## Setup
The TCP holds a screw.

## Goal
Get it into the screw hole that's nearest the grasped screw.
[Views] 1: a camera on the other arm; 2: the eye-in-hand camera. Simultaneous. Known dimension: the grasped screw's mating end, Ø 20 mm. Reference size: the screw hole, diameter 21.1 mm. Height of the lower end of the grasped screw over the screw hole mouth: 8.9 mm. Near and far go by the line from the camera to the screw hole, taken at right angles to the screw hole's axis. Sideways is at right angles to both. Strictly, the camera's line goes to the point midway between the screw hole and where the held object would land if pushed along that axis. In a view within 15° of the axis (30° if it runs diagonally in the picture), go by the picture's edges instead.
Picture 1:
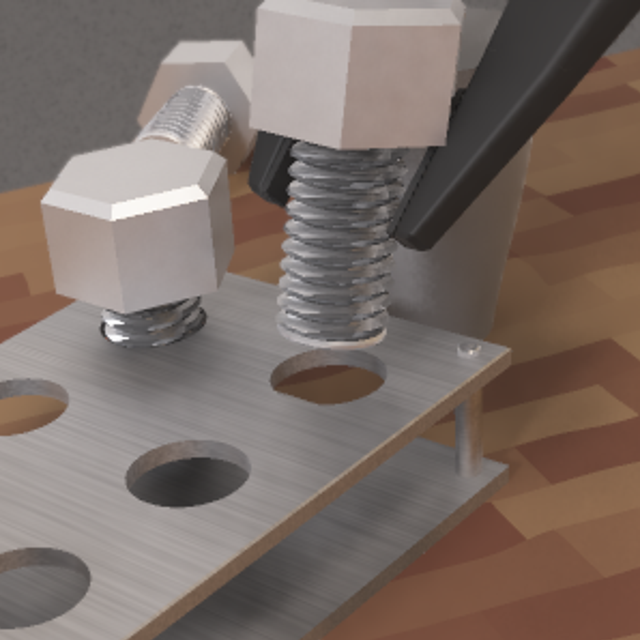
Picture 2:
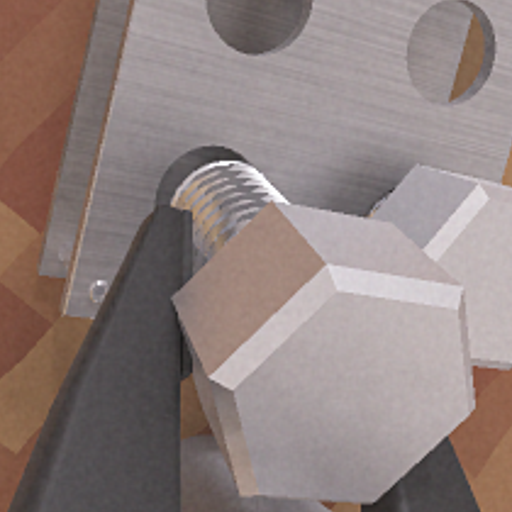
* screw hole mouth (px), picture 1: (328, 375)
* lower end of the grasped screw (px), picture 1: (331, 332)
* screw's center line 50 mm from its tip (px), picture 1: (361, 30)
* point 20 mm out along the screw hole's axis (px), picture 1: (322, 271)
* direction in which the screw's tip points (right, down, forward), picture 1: [-0.05, 0.86, 0.51]
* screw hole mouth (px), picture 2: (209, 202)
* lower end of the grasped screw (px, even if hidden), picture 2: (221, 211)
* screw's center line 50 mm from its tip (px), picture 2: (338, 376)
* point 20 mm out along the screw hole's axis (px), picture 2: (253, 228)
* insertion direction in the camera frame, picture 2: [-0.35, -0.20, 0.92]
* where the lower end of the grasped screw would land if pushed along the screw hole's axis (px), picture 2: (203, 200)
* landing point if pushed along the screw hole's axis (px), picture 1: (333, 377)
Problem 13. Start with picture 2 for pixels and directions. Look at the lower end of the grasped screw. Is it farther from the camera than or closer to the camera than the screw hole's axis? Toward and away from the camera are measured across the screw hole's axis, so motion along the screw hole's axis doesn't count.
closer
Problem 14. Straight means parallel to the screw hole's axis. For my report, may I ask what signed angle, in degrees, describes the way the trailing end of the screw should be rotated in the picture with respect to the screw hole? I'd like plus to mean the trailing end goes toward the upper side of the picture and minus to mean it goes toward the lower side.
+11°
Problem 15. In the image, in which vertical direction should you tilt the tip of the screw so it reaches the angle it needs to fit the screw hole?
Down
